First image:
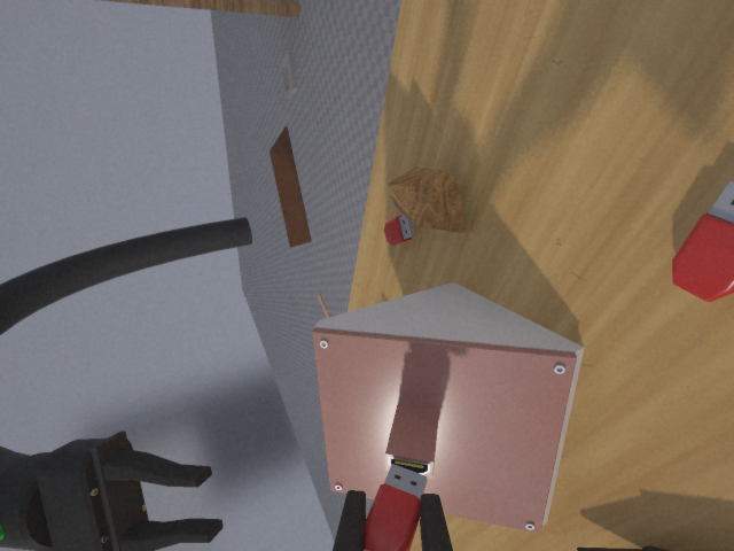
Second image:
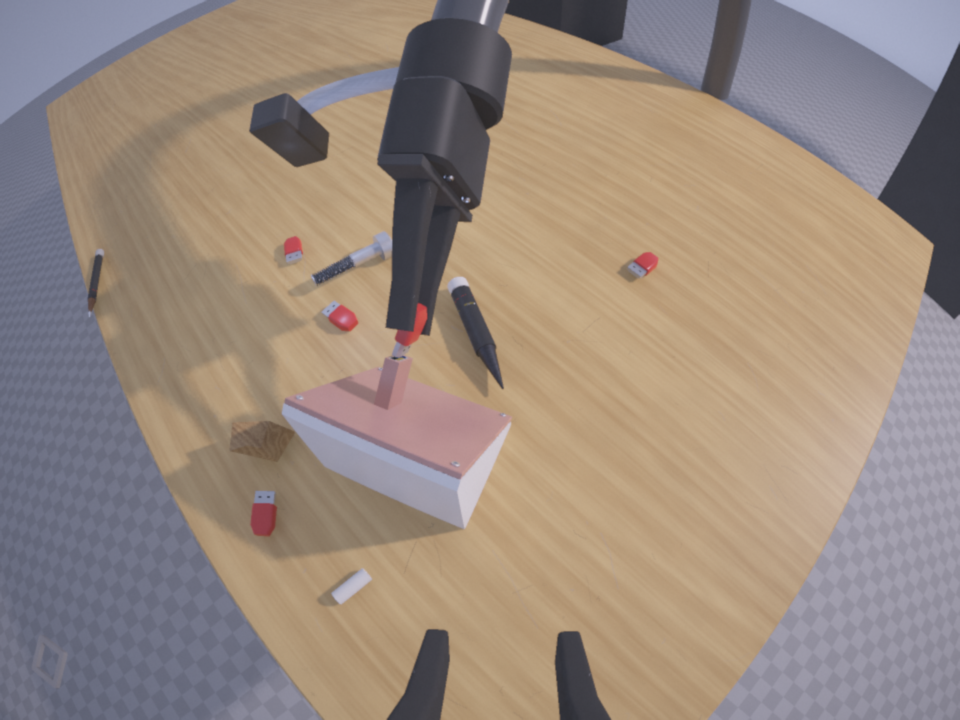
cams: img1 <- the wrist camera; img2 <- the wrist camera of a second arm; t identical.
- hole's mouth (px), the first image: [408, 466]
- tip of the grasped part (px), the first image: [409, 472]
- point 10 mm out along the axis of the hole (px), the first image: [404, 489]
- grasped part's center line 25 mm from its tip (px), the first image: [384, 543]
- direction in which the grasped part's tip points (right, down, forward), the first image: [0.41, -0.53, 0.74]
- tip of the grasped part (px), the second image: [400, 353]
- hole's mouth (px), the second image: [399, 357]
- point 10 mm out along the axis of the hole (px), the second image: [403, 340]
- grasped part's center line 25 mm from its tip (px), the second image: [415, 314]
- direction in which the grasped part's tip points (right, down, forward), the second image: [-0.39, 0.80, 0.45]
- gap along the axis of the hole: 2.7 mm
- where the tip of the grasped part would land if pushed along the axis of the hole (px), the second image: [399, 357]
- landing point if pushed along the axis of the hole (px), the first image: [410, 466]

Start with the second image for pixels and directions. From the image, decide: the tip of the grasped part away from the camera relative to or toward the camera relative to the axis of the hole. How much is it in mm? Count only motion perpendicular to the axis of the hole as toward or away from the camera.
away, 0.7 mm

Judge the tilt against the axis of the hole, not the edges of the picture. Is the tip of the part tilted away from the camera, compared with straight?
Yes

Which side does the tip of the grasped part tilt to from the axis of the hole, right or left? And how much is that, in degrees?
left, 6°
